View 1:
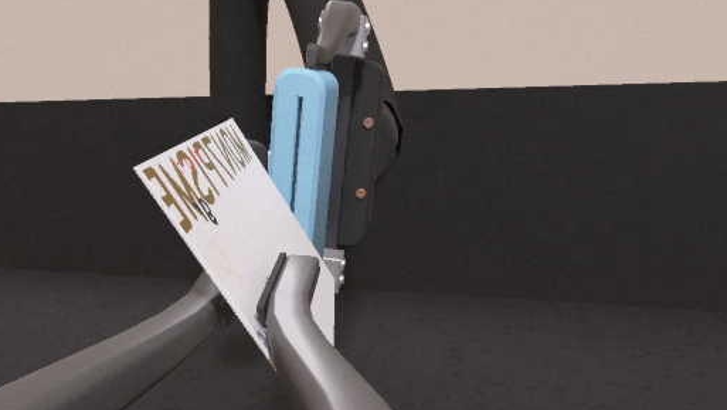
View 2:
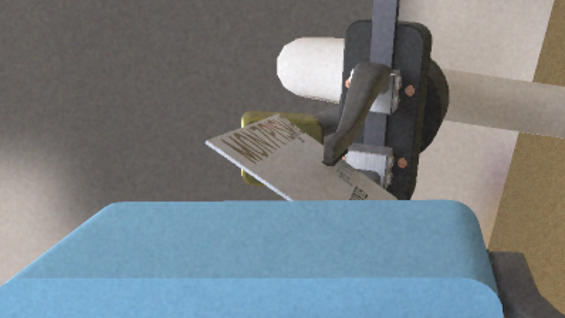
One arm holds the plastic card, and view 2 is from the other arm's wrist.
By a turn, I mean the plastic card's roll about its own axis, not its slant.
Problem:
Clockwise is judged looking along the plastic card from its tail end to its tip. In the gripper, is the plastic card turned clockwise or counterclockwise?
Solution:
Counterclockwise
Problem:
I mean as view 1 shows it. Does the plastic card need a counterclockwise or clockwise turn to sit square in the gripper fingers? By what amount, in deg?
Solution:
Clockwise, 30°
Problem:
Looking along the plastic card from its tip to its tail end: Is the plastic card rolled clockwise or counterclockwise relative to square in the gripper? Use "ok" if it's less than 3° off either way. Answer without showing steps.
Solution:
Clockwise
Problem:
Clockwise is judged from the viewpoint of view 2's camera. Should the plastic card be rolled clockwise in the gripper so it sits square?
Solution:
No
